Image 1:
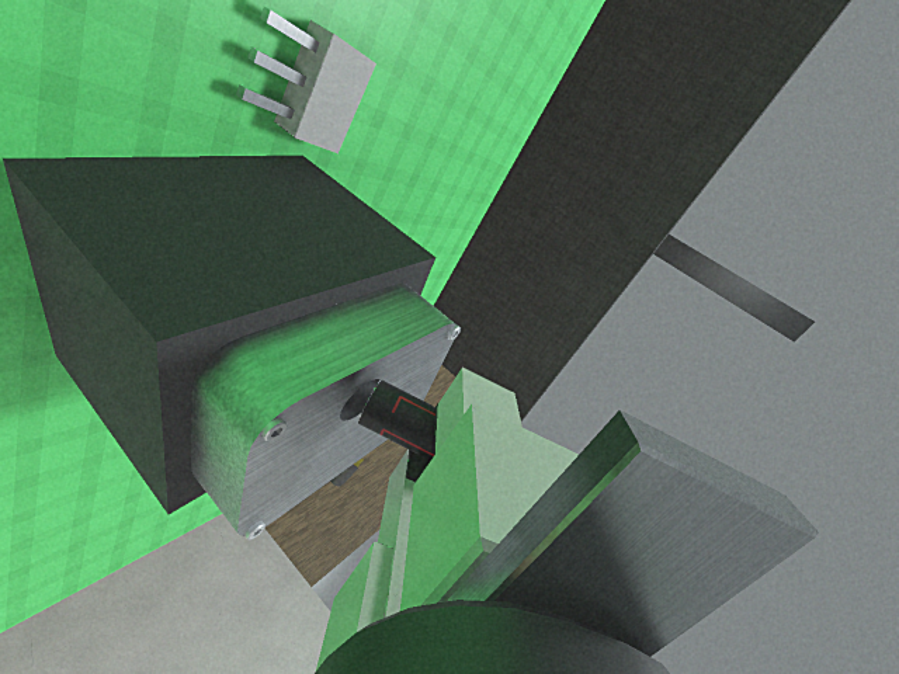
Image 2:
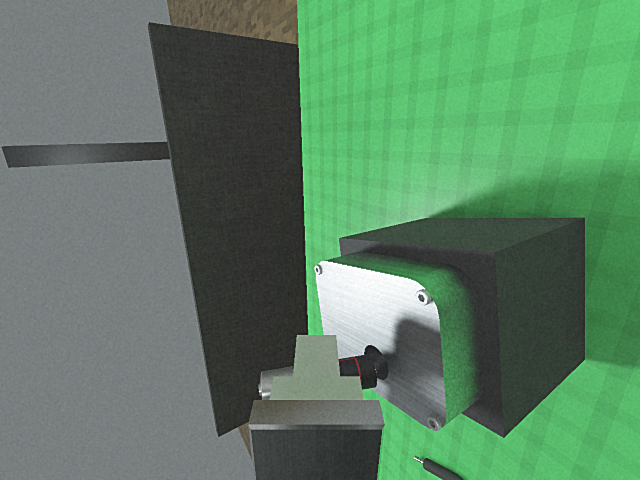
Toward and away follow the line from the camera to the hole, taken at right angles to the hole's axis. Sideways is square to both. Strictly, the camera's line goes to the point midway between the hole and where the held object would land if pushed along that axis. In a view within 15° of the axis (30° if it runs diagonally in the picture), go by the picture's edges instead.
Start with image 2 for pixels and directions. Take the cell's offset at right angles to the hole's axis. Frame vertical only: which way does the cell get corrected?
Toward the top
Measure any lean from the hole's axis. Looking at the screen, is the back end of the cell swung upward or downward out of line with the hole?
upward
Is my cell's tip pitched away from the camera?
No.
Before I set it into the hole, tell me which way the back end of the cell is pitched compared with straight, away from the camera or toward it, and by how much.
Away from the camera by 17°
